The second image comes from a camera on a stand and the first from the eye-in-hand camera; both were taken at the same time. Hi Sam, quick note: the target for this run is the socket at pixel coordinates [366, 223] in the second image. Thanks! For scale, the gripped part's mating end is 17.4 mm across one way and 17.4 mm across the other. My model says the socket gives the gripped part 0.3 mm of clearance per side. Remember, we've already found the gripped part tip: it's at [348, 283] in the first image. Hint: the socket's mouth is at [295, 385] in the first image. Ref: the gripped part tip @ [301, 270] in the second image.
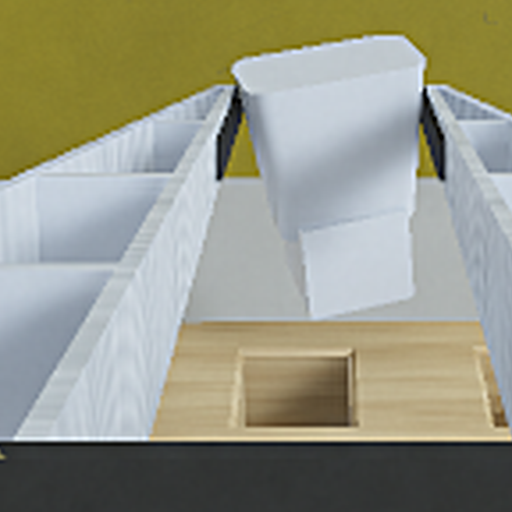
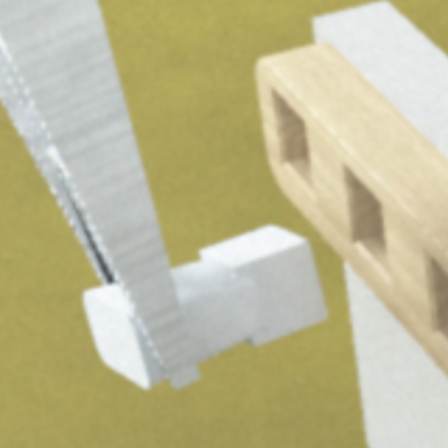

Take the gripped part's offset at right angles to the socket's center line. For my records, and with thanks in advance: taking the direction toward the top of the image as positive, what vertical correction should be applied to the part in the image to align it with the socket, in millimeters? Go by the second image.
+5.4 mm
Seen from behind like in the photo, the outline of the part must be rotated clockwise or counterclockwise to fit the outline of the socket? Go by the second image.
clockwise
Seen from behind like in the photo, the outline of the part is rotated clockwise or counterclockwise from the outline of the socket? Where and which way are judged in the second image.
counterclockwise
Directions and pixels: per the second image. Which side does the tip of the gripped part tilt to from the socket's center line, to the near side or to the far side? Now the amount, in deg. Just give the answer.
far side, 4 degrees
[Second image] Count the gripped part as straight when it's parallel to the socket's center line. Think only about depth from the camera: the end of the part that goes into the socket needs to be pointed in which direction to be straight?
Toward the camera
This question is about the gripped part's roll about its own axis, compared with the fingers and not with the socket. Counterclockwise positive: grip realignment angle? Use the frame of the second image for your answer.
-15°
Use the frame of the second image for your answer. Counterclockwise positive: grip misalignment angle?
+15°
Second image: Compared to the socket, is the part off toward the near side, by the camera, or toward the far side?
Toward the far side, 13.9 mm.
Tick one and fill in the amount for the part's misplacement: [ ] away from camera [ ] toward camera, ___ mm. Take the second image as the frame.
Away from camera, 13.9 mm
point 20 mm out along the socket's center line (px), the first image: [293, 282]
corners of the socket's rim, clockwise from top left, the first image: [243, 351], [349, 350], [351, 423], [235, 423]
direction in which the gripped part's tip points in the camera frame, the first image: [0.09, 0.92, 0.38]
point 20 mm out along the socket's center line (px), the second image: [273, 251]
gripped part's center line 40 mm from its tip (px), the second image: [117, 338]
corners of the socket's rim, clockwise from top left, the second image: [344, 167], [379, 204], [388, 281], [354, 242]
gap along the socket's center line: 11.9 mm
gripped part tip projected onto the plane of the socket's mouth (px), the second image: [355, 254]
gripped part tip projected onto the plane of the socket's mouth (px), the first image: [348, 340]
